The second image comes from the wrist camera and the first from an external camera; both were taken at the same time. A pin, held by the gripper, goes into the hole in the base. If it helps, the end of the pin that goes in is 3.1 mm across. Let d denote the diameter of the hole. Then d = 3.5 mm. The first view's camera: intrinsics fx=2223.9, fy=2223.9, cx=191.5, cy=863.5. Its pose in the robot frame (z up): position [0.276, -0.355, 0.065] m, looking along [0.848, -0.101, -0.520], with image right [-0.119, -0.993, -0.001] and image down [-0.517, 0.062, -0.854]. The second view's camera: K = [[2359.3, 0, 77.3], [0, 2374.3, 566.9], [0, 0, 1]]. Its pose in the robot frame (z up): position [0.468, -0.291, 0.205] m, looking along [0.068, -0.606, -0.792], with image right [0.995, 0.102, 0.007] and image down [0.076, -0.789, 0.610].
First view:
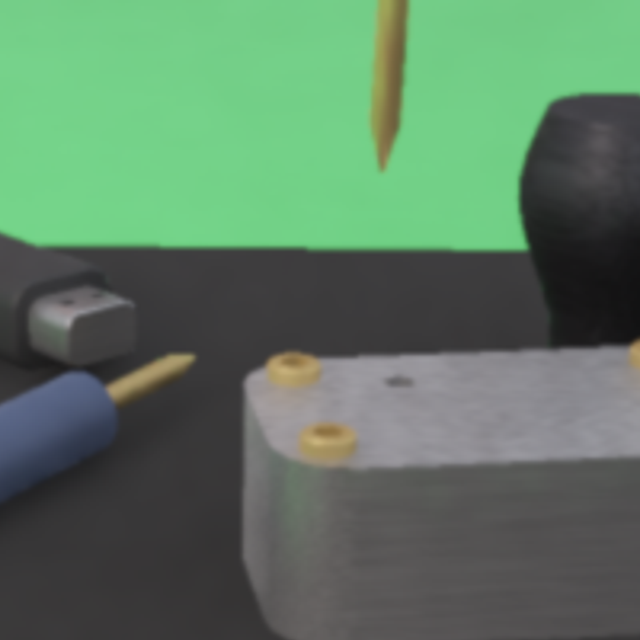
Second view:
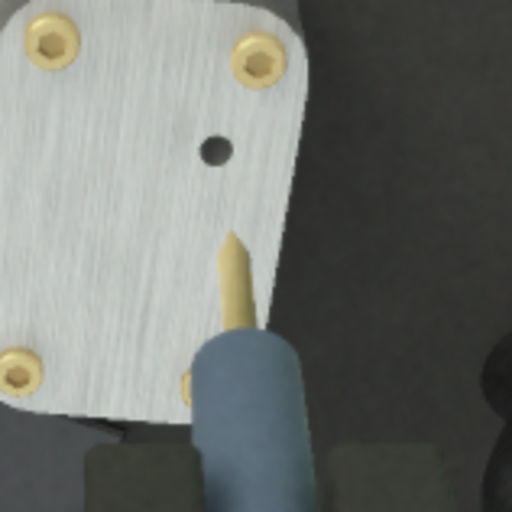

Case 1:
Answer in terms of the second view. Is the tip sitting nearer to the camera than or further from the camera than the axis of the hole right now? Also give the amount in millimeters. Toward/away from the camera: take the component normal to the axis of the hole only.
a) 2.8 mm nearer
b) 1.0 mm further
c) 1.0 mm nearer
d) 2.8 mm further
a

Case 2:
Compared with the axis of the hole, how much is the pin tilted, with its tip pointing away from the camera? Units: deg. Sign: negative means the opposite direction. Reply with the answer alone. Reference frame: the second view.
-1.3

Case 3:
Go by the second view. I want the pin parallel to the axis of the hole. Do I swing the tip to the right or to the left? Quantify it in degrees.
Left, 0.6°
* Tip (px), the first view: (382, 172)
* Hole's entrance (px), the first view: (399, 382)
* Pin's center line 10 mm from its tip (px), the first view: (389, 67)
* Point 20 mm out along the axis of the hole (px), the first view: (409, 187)
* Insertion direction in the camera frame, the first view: [0.00, 0.85, 0.52]
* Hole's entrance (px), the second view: (216, 151)
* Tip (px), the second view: (231, 231)
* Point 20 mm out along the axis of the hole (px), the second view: (227, 249)
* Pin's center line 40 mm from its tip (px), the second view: (255, 487)
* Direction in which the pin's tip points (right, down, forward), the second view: [0.00, -0.63, 0.78]
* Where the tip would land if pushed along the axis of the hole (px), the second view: (218, 125)
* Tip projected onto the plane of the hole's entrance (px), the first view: (373, 383)

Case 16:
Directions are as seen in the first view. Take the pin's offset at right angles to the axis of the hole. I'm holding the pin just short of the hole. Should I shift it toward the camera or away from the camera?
I should shift it away from the camera.

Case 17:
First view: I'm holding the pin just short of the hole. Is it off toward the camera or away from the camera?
It's off toward the camera.
